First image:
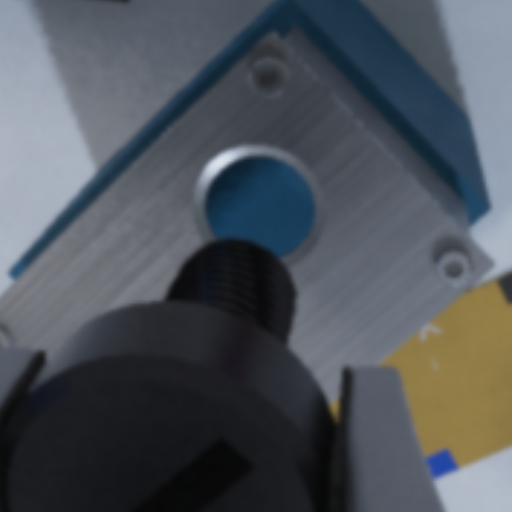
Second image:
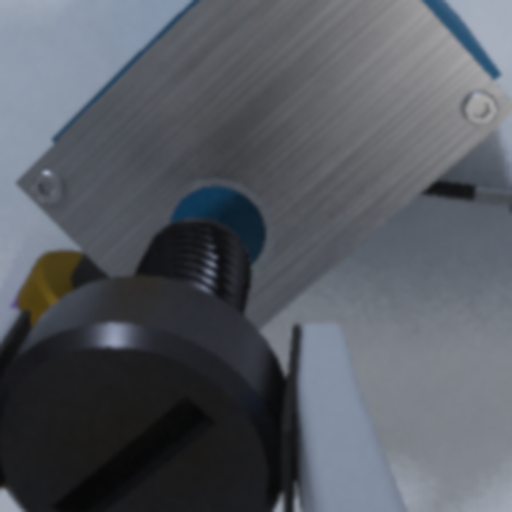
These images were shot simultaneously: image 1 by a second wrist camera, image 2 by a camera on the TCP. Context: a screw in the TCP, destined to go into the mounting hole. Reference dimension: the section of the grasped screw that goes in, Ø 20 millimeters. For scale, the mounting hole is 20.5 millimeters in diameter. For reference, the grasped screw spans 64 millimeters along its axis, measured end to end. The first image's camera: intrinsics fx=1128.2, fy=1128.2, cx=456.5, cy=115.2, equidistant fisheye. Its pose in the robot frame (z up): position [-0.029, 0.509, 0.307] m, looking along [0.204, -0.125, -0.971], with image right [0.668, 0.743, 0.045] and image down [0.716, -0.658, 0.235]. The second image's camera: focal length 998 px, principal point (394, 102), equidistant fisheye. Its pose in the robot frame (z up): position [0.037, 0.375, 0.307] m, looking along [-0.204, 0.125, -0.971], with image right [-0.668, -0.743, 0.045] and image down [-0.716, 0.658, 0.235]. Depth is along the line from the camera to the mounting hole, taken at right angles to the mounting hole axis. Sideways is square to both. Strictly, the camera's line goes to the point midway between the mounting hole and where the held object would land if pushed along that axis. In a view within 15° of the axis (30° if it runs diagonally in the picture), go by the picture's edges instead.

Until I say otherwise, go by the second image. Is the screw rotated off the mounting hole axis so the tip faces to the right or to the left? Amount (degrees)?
0°

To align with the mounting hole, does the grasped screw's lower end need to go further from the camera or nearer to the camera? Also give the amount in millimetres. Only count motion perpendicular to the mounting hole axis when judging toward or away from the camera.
4.4 mm further

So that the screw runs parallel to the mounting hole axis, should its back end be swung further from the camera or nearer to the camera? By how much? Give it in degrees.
0°

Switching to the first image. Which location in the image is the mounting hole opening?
(258, 210)

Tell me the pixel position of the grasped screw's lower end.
(236, 293)

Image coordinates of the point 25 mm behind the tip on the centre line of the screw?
(211, 361)

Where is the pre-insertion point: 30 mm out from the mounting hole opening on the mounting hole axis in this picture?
(235, 271)

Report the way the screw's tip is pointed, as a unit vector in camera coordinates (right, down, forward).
[-0.04, -0.23, 0.97]

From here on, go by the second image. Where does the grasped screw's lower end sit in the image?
(199, 266)

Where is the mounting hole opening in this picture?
(216, 234)

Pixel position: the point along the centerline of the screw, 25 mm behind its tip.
(177, 327)

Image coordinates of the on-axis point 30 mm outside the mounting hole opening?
(196, 294)

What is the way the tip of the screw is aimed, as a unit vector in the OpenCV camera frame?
[-0.04, -0.23, 0.97]

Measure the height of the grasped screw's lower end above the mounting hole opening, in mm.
27.8

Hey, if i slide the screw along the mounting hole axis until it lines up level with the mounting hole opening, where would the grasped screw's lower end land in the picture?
(217, 213)

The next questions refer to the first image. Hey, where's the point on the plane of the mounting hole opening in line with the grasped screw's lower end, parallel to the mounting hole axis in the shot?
(257, 234)

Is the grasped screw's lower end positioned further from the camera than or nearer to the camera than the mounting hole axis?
further

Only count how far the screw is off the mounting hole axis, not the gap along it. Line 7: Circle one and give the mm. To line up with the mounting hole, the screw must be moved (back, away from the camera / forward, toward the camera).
Forward, toward the camera, 4.4 mm
